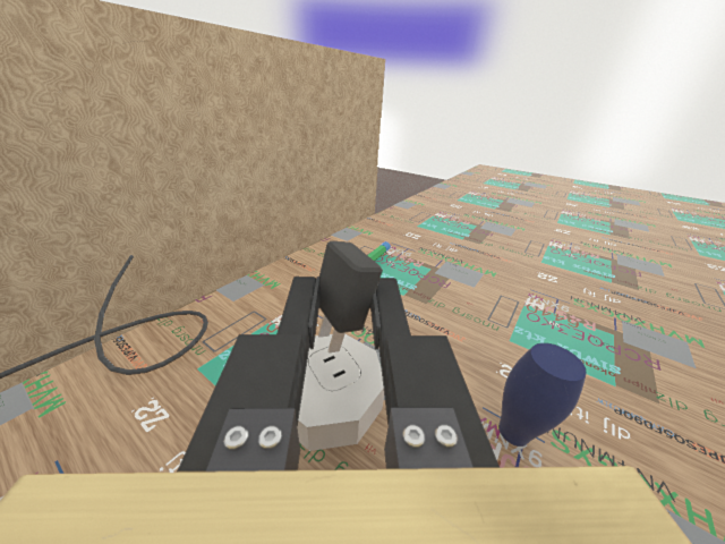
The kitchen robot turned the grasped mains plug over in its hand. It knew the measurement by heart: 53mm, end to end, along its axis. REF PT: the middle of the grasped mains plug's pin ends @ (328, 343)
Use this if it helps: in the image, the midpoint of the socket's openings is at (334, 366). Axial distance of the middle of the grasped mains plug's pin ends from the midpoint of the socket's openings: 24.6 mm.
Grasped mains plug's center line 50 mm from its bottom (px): (352, 259)
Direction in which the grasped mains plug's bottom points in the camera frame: [-0.27, 0.87, 0.41]
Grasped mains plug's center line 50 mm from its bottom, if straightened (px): (326, 262)
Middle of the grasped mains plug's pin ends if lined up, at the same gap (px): (333, 336)
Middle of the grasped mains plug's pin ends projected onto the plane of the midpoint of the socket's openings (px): (329, 374)
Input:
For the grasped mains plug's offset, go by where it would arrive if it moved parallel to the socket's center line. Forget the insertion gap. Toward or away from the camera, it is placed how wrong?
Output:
Too much toward the camera
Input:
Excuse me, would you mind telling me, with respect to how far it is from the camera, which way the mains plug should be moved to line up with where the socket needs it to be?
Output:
Farther from the camera
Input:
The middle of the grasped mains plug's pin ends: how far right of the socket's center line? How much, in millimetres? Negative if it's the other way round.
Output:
-3.1
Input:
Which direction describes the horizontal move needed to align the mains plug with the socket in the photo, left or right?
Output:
Right
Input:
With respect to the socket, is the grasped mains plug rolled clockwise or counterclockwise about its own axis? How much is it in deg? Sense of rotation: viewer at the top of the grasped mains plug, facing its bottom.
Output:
Clockwise, 2°
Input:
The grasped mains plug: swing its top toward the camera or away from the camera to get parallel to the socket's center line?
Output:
Toward
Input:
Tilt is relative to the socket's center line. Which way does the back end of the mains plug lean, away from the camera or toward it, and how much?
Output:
Away from the camera, 7 degrees.
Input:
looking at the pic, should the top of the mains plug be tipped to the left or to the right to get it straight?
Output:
left
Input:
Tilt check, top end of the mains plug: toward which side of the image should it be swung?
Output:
Left
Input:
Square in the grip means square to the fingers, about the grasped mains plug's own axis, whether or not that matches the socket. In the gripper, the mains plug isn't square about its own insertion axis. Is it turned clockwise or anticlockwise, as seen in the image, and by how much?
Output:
anticlockwise, 29°
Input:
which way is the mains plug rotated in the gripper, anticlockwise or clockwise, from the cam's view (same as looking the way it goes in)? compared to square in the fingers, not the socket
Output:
anticlockwise
